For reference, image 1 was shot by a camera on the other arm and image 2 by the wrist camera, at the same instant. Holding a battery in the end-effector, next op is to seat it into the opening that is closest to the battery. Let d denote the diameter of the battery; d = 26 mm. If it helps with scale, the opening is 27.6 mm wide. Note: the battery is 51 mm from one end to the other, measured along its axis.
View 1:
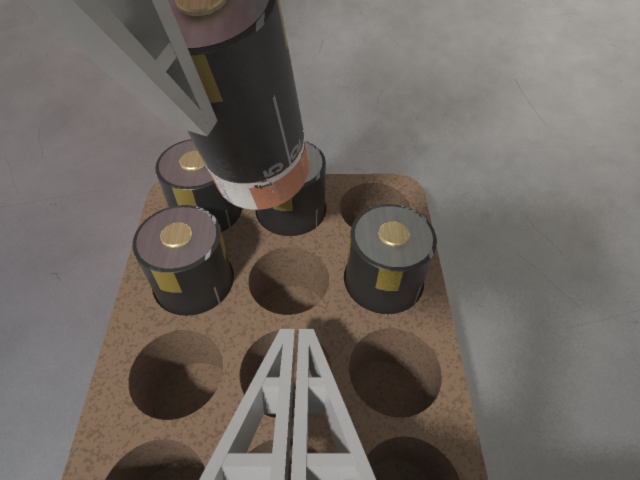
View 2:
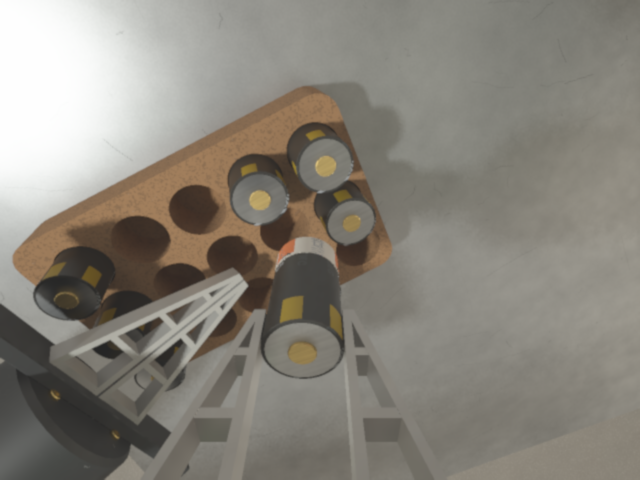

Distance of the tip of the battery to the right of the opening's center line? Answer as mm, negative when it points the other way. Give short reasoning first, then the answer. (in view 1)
Leading end at (262, 168), opening at (288, 279)
Gap along the axis ≈ 45.0 mm
Pushed straight in, it lands at (273, 263)
Its miss has a component of 13.8 px left
Scale that way ≈ 2.9 px/mm
Offset = 13.8 / 2.9 = 4.8 mm
=> -4.8

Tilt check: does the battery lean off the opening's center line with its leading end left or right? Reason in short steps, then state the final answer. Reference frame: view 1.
Leading end at (262, 168)
30 mm back along its center line: (233, 86)
If it were straight, that would be at (249, 67)
The difference has a component of 17.9 px left
At about 4.68 px/mm, that's 17.9 / 4.68 = 3.8 mm
Its tail end leans asin(3.8 / 30) = 7° that way, so its leading end points right
=> Right

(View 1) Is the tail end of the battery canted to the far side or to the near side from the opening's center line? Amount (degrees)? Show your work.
If it were straight, the battery would be seen about 47° from end-on
It's seen about 37° from end-on
Its tail end leans 47 - 37 = 10° to the near side, so its leading end points to the far side
=> Near side, 10 deg

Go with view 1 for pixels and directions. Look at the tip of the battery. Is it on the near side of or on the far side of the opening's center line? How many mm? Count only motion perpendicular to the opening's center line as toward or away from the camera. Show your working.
View 1: leading end at (262, 168), opening at (288, 279)
View 2: leading end at (307, 262), opening at (285, 230)
Let g be the gap along the axis, d the offset away from view 1's camera, and s the offset to the right in view 1
s ≈ -4.8 mm
In view 1 it looks 30.3 mm out along the axis: 0.55 g + 0.84 d + 0.02 s = 30.3
In view 2 it looks 16.1 mm out along the axis: 0.49 g - 0.28 d + 0.83 s = 16.1
Solving: g = 44.9 mm, d = 6.8 mm
=> Far side, 6.8 mm

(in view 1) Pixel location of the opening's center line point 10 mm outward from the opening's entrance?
(287, 262)

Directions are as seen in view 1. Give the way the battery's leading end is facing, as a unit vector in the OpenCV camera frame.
[0.09, 0.44, 0.89]

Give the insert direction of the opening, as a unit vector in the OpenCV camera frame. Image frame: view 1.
[-0.01, 0.61, 0.79]

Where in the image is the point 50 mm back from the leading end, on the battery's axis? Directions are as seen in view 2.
(302, 351)

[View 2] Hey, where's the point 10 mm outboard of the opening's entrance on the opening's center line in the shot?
(287, 239)

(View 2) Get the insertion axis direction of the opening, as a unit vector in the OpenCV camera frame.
[-0.23, -0.49, 0.84]

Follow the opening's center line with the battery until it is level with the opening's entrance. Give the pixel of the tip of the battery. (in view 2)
(291, 217)

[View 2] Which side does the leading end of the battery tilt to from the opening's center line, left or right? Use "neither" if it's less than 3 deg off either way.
Right

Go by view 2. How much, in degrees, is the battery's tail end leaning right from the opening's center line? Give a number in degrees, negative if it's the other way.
-12
